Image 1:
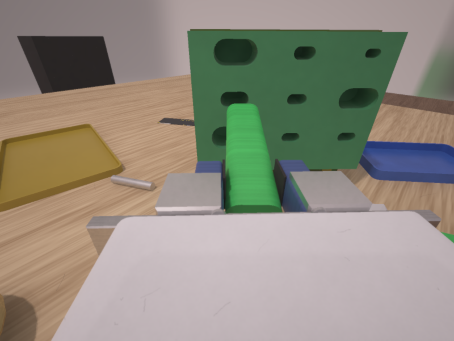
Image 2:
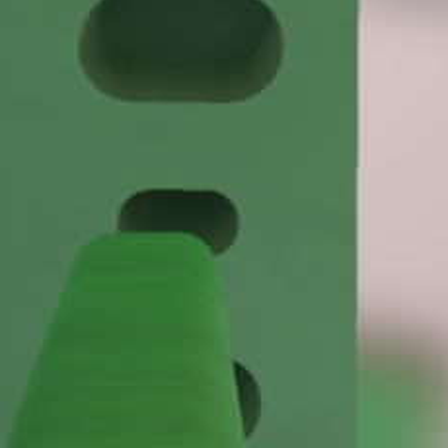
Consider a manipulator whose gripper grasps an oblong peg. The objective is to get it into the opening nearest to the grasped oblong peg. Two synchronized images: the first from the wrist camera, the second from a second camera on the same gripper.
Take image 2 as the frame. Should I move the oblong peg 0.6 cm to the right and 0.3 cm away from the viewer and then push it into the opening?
No. Swing the oblong peg's back end 9° away from the viewer, pivoting on its tip. Then make that move, and guide it straight in.
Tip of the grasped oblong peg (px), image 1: (242, 111)
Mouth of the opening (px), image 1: (234, 99)
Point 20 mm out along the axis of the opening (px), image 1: (235, 105)
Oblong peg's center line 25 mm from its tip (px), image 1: (244, 126)
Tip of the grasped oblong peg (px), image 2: (144, 275)
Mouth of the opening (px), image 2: (178, 223)
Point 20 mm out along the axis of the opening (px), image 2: (175, 268)
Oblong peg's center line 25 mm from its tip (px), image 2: (138, 334)
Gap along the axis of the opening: 2.9 cm
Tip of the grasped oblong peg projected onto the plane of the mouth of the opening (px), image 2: (154, 208)
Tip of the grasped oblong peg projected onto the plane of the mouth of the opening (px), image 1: (240, 103)
